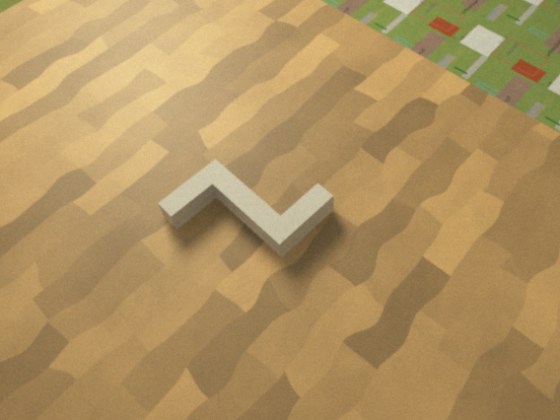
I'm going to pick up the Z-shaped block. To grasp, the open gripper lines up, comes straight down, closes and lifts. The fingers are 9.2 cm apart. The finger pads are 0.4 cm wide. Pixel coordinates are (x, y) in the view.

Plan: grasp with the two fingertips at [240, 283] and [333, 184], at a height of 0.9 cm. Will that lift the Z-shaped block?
Yes
